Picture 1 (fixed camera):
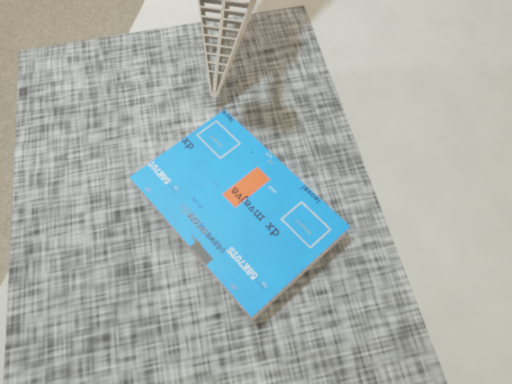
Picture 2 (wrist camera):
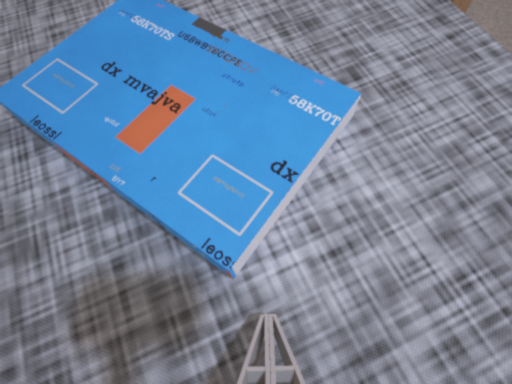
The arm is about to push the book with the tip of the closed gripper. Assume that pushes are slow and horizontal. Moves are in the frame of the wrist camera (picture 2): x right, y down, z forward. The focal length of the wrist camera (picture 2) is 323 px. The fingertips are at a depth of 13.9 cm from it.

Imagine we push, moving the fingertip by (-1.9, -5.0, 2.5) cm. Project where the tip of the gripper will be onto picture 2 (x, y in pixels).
(229, 203)

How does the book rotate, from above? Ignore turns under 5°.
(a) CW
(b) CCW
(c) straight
c

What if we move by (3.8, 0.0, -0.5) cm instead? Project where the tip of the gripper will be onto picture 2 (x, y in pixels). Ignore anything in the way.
(360, 327)

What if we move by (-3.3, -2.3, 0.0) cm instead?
(192, 269)

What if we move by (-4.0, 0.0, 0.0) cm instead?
(176, 322)

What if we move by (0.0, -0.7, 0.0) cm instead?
(268, 306)

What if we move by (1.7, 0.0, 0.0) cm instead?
(308, 323)
